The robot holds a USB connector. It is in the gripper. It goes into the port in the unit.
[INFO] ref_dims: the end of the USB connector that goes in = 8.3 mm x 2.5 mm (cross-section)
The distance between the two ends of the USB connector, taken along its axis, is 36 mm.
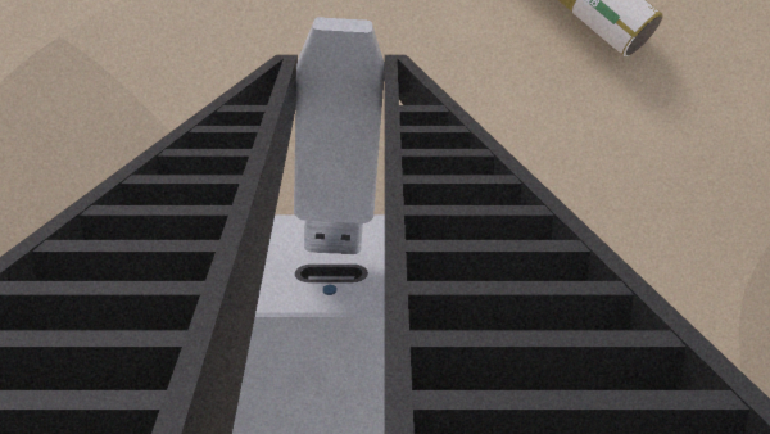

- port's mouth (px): (331,273)
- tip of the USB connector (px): (332,249)
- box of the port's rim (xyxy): [300, 267, 362, 279]
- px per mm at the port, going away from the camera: 3.9
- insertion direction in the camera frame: [0.00, 0.92, 0.38]
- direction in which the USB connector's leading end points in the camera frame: [-0.06, 0.86, 0.51]
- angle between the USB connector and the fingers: 82°
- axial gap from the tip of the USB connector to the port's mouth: 3 mm
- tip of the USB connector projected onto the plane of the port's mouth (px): (332,265)
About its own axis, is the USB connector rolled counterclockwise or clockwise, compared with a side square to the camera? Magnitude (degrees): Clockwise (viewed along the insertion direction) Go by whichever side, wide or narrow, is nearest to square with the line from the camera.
clockwise, 1°
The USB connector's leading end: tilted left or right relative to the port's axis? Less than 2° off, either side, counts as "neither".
left
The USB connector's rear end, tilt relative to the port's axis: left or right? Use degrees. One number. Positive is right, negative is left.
3
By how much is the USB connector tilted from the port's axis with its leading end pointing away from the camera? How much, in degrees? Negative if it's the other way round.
9
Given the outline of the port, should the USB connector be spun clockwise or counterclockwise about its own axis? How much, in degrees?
0°
